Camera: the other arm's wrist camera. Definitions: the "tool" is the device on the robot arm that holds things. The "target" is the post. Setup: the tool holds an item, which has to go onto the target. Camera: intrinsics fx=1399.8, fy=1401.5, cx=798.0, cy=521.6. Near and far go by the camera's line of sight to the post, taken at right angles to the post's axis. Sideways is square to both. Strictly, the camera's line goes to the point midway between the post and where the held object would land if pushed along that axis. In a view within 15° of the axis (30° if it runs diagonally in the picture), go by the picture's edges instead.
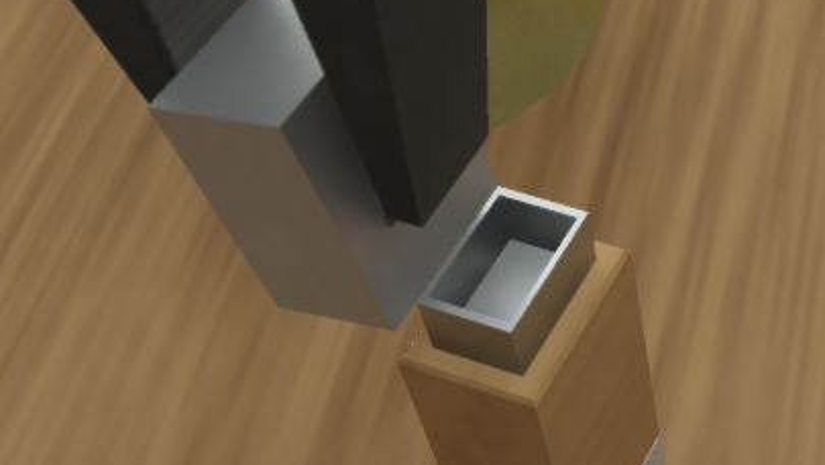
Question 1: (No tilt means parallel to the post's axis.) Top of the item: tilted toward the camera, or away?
Away

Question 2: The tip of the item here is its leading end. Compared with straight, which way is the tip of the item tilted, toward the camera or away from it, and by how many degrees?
Toward the camera, 7°

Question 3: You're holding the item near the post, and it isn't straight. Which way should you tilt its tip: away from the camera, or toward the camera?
away

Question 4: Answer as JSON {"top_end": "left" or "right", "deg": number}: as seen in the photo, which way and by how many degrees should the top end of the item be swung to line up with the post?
{"top_end": "right", "deg": 7}

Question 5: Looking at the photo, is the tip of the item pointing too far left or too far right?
It's pointing too far right.

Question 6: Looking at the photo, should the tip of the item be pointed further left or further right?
It should be pointed further left.

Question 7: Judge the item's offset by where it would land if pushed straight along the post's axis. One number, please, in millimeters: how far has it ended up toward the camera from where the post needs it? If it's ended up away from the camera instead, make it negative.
-4.6 mm

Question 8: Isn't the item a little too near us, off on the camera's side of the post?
No

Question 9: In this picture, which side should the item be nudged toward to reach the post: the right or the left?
It should be nudged toward the right.

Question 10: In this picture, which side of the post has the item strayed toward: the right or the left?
It has strayed toward the left.

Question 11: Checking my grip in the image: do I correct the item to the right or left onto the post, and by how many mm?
Right, 11.9 mm
